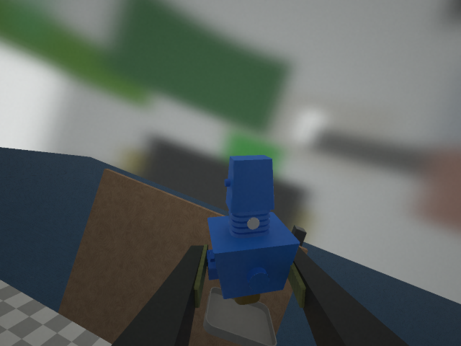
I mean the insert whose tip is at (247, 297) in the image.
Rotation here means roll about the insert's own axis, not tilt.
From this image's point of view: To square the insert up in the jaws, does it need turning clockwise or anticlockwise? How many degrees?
clockwise, 11°
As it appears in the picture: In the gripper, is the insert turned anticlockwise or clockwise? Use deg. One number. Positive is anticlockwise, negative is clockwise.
+11
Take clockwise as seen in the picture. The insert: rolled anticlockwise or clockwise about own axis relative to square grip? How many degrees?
anticlockwise, 11°
